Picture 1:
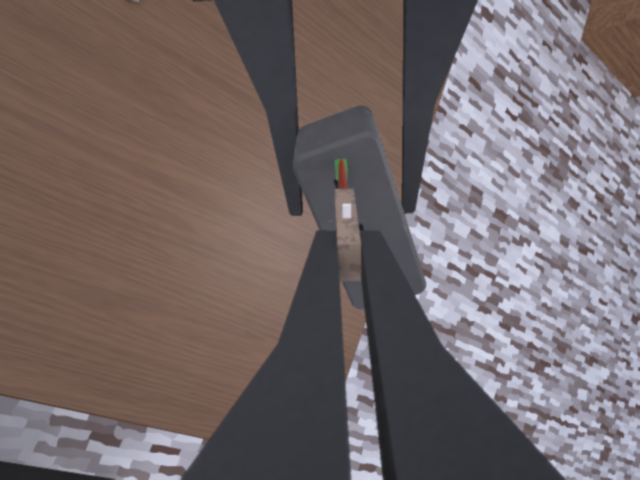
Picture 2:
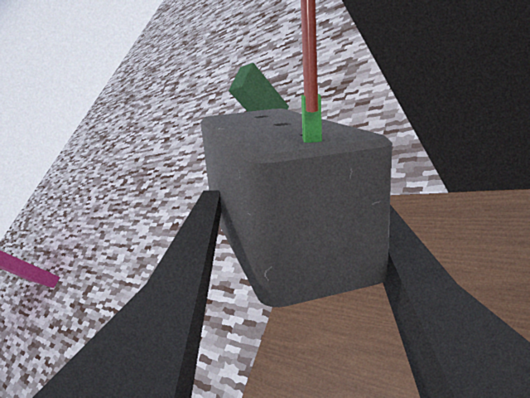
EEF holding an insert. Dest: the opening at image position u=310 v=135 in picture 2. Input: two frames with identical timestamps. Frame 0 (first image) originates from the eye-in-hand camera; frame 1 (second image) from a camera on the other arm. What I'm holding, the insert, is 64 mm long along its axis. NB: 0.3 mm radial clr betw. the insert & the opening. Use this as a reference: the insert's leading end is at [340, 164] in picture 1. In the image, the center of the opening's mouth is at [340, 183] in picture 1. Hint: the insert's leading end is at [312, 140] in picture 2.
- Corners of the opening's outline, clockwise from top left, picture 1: [332, 180], [344, 176], [348, 186], [336, 190]
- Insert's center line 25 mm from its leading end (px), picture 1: [343, 194]
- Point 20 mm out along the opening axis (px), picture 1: [342, 208]
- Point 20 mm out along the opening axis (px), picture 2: [307, 45]
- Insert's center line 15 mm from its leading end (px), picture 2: [310, 69]
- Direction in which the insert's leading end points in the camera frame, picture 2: [0.07, 0.94, 0.33]
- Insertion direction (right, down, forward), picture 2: [0.07, 0.94, 0.33]
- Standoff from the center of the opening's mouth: 0 mm
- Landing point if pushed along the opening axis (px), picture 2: [312, 141]
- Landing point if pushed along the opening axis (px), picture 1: [340, 163]
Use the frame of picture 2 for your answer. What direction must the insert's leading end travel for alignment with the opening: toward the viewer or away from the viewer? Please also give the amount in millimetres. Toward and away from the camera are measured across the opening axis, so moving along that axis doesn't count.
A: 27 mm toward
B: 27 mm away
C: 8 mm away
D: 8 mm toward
C
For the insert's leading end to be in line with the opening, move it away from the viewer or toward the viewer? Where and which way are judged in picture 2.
Away
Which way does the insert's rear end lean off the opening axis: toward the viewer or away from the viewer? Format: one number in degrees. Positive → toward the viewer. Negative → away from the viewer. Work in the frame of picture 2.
0
